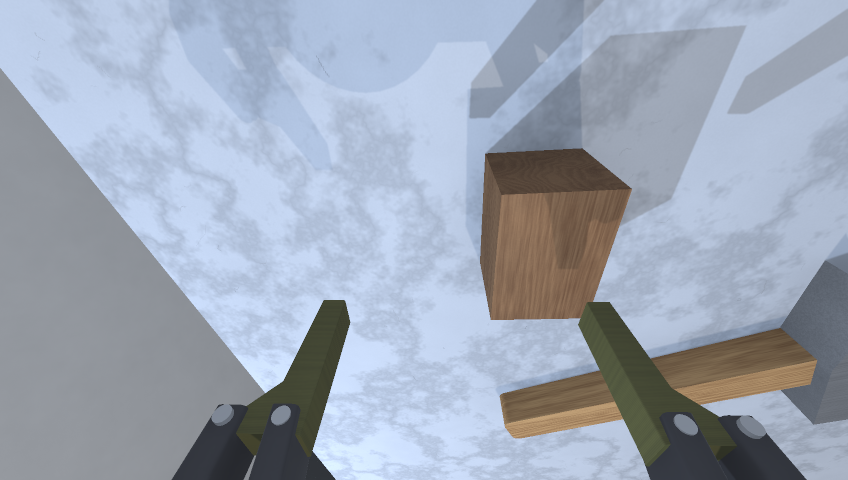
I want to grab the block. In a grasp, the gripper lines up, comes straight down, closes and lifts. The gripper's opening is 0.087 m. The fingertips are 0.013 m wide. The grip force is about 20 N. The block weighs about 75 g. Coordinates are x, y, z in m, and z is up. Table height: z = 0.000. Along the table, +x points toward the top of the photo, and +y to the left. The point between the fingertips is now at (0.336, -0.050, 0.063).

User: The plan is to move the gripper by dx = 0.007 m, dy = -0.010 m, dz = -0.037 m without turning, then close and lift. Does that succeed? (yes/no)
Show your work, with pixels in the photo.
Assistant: Open fingertips: (385, 241) and (576, 241)
Their height above the table: 0.026 m
Way in: a finger hits the block at (600, 277).
Answer: no

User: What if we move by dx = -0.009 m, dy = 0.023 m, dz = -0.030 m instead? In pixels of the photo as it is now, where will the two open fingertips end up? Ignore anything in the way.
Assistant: (318, 275) and (502, 276)

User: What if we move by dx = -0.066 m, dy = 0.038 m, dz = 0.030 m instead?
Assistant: (264, 469) and (470, 475)
